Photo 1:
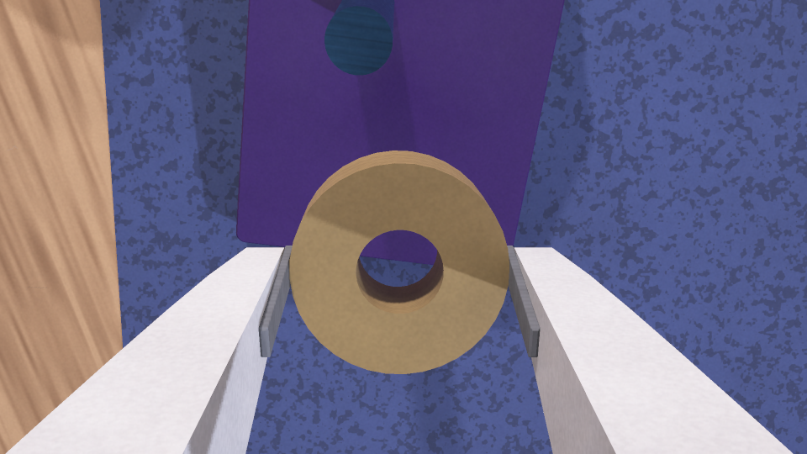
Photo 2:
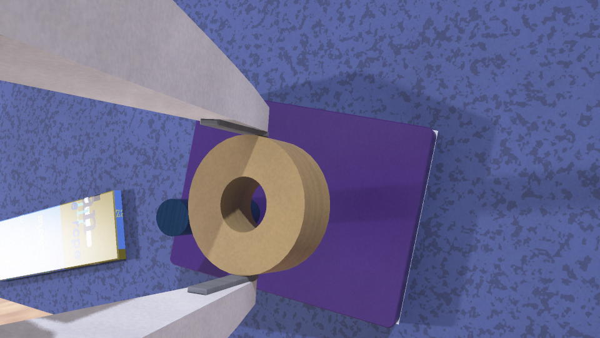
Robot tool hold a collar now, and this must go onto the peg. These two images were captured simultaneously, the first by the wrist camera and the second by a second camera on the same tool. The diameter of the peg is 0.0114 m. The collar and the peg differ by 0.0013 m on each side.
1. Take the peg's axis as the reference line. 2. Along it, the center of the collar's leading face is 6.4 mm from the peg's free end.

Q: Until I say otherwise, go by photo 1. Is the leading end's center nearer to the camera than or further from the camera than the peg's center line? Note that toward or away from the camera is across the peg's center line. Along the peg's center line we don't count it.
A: Further

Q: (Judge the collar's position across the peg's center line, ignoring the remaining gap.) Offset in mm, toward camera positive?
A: -34.3 mm

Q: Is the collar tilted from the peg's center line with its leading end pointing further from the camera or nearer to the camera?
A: Further

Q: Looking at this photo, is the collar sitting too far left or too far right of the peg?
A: It's sitting too far right.

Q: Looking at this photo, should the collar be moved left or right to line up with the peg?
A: It should be moved left.

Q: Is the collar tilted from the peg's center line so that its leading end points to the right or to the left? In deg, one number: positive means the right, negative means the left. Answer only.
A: -0.6
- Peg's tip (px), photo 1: (358, 41)
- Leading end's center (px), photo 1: (397, 249)
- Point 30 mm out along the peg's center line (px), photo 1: (347, 79)
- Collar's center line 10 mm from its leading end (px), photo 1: (399, 265)
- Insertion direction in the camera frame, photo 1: [0.00, -0.39, 0.92]
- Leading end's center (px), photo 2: (272, 205)
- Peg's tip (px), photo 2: (172, 217)
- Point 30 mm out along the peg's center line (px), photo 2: (106, 221)
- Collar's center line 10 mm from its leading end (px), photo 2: (251, 204)
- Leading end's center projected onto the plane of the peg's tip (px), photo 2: (281, 205)
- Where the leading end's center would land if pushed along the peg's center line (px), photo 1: (397, 234)
